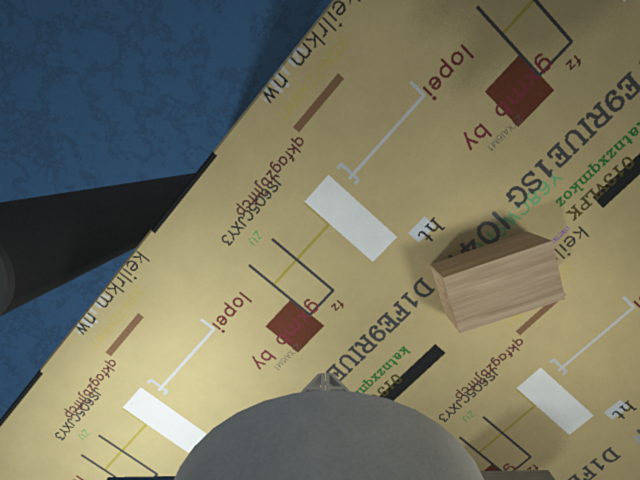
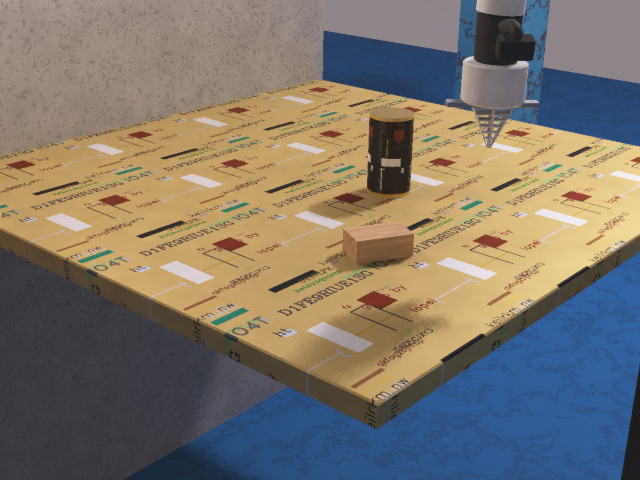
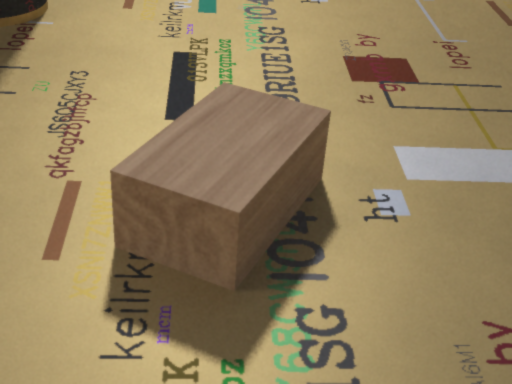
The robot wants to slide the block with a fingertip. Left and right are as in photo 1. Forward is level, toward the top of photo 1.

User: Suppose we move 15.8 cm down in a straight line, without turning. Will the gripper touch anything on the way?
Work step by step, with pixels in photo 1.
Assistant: Path of the gripper's tip: [325, 377] to [322, 261]
Height above the table: 14.6 cm to -1.2 cm
After 14.7 cm, a finger hits the table at [326, 263].
Answer: Yes.
